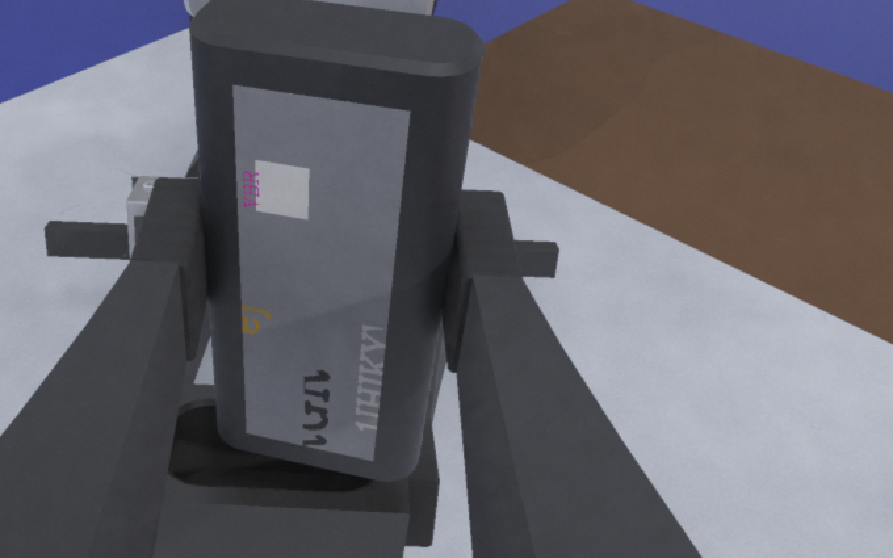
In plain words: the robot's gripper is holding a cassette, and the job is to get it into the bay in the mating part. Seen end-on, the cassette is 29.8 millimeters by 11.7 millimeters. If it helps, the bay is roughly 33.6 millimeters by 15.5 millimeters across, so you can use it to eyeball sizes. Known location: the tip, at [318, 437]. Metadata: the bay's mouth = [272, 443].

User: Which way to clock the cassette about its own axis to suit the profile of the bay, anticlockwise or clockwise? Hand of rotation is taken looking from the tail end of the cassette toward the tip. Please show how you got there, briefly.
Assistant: Across its tip, its midline runs from [227, 417] to [412, 457]
Matched to the bay, that would run from [223, 432] to [413, 441]
So it's rolled about 12° clockwise
=> anticlockwise
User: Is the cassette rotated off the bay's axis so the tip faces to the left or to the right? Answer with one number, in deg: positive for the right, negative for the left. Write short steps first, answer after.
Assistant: Tip at [318, 437]
50 mm back along its center line: [329, 153]
If it were straight, that would be at [330, 150]
The difference has a component of 0.6 px to the left
At about 8.96 px/mm, that's 0.6 / 8.96 = 0.1 mm
Its tail end leans asin(0.1 / 50) = 0° that way
=> 0
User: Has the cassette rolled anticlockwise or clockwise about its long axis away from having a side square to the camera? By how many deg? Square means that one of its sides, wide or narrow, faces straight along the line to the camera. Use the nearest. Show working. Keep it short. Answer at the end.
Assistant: Across its tip, its midline runs from [227, 417] to [412, 457]
Square to the camera, that would run from [223, 432] to [413, 441]
So it's rolled about 12° clockwise
=> clockwise, 12°
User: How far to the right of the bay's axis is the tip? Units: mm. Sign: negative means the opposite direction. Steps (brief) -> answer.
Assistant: Tip at [318, 437], bay at [272, 443]
Gap along the axis ≈ 6.0 mm
Pushed straight in, it lands at [317, 462]
Its miss has a component of 44.5 px to the right
Scale that way ≈ 6.56 px/mm
Offset = 44.5 / 6.56 = 6.8 mm
=> 6.8
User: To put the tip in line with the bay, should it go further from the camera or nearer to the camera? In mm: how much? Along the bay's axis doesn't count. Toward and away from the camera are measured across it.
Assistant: further, 3.5 mm
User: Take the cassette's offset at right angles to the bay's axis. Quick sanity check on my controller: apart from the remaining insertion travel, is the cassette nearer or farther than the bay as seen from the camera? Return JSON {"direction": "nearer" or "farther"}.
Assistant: {"direction": "nearer"}
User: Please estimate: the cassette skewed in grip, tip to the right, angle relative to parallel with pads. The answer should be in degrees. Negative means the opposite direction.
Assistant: 0
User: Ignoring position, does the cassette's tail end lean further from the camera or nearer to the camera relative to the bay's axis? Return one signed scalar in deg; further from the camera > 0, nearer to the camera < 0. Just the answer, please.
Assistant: -1
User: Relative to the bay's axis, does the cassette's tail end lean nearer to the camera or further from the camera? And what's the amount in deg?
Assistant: nearer, 1°
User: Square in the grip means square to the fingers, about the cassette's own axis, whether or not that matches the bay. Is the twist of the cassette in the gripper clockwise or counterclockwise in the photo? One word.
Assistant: clockwise
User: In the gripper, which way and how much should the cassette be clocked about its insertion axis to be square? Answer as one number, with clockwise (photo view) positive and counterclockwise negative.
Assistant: -12°
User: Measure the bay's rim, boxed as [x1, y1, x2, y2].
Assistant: [162, 402, 382, 488]
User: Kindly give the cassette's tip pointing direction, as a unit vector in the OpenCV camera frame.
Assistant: [-0.01, 0.76, 0.65]
